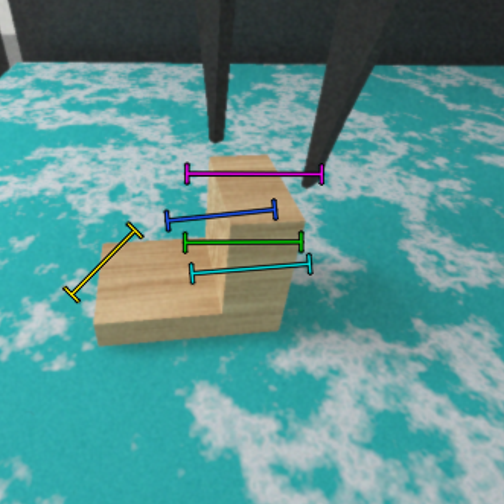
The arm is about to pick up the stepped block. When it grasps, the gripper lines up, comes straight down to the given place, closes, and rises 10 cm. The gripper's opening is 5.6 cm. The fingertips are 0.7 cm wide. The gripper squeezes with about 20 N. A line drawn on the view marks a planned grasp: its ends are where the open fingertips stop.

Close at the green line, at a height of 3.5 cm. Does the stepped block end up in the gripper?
Yes.
